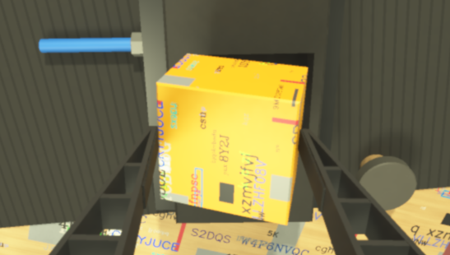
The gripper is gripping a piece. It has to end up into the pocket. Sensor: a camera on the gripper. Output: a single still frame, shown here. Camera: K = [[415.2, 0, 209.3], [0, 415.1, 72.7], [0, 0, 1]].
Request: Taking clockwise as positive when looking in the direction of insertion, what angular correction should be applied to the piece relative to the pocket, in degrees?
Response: -2°

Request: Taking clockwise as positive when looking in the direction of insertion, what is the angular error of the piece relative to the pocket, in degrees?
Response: 2°

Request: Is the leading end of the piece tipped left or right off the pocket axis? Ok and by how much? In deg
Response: 16° right

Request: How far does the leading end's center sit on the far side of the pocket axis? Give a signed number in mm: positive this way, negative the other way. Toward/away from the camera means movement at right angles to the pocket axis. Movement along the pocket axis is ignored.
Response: -9.0
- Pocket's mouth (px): (259, 102)
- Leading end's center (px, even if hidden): (242, 114)
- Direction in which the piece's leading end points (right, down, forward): [0.28, -0.35, 0.89]
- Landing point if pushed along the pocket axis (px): (239, 90)
